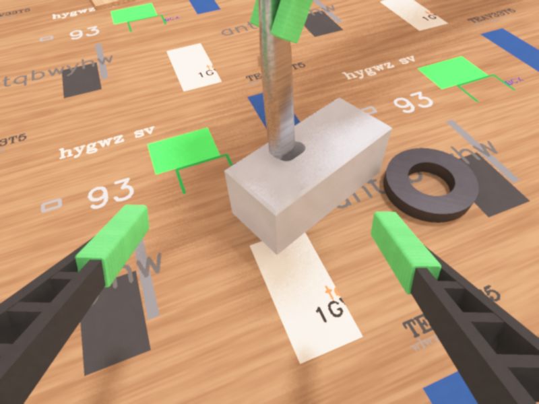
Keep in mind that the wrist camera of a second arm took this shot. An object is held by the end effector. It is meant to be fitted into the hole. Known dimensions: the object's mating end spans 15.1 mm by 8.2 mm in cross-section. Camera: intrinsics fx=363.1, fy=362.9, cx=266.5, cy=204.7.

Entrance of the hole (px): (291, 151)
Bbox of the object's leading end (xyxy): [274, 149, 290, 158]
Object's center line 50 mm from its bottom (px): (275, 57)
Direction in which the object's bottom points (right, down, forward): [0.09, 0.69, 0.72]
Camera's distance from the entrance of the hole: 19.2 cm
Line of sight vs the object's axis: 52°
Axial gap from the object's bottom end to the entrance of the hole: 2.0 mm
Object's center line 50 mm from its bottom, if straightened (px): (281, 64)
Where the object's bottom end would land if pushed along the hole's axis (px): (282, 156)
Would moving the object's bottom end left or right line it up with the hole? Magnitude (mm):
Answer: Right, 4.5 mm
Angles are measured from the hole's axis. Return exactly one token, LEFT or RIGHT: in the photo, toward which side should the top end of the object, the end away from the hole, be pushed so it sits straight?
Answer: RIGHT
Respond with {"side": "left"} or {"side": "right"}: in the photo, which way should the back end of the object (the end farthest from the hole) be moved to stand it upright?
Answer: {"side": "right"}
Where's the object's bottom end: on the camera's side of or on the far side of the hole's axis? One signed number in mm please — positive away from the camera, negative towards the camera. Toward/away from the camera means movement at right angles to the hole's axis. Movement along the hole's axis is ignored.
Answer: -4.0
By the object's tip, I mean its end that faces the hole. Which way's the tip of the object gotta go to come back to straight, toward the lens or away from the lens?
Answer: Away
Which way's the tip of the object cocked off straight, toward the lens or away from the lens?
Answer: Toward
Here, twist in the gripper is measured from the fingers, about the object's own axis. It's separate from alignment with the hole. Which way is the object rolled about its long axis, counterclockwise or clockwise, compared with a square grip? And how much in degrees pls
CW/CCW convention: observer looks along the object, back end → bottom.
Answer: Counterclockwise, 10°
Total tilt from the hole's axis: 7°
